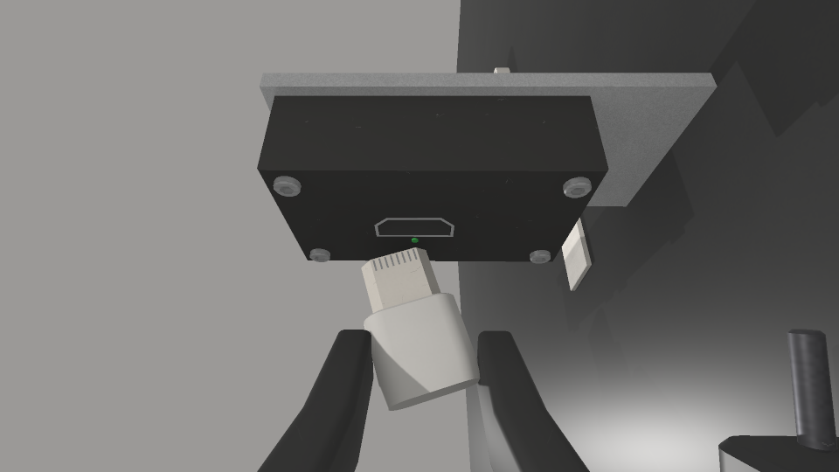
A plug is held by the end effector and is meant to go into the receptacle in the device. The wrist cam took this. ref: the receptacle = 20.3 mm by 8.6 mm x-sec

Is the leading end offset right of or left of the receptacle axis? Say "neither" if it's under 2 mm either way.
left

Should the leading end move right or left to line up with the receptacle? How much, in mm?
5.6 mm right

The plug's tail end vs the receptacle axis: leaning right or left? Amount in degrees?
18° right

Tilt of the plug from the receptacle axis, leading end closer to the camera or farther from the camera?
farther
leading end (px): (393, 259)
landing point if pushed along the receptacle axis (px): (394, 246)
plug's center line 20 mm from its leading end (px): (413, 321)

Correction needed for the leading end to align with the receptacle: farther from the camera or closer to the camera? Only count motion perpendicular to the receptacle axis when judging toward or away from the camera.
closer

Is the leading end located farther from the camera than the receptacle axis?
yes
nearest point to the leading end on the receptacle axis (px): (414, 240)
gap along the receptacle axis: 4.2 mm

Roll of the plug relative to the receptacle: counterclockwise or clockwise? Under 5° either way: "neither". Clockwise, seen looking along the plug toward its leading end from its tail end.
neither
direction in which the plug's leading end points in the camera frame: [-0.29, -0.83, 0.48]
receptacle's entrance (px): (414, 227)
